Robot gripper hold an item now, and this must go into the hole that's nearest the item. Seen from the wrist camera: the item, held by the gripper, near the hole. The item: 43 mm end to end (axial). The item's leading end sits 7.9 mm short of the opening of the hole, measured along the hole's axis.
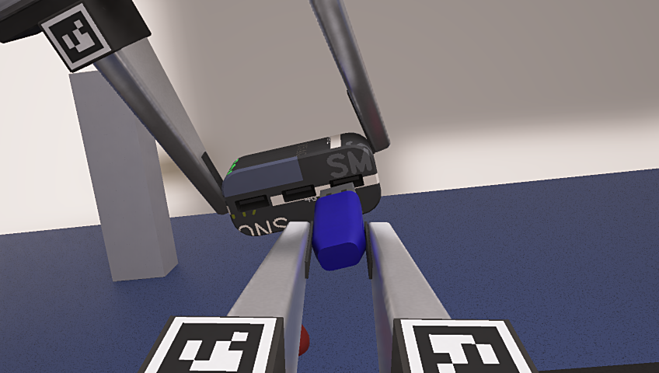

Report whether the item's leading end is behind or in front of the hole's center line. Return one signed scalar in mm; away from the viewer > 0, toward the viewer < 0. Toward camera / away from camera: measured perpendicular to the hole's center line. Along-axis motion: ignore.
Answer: 0

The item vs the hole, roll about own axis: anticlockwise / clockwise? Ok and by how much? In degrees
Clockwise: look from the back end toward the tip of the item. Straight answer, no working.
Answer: anticlockwise, 3 degrees

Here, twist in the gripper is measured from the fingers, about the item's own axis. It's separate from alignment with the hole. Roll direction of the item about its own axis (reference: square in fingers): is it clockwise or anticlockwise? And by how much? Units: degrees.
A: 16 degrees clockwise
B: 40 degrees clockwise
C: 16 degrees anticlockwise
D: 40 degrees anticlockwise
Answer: C

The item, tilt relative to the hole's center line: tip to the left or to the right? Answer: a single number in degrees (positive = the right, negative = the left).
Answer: 0

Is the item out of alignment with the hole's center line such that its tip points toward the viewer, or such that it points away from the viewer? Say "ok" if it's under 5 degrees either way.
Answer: ok

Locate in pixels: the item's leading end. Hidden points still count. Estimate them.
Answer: (337, 191)

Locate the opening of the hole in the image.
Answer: (346, 183)

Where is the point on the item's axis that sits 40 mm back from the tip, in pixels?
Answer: (339, 250)

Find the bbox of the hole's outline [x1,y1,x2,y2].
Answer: [328, 173, 364, 192]

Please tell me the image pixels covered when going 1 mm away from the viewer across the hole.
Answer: 2.5

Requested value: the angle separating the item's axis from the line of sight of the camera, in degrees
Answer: 24 degrees

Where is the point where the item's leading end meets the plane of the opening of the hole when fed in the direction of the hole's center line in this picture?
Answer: (337, 182)
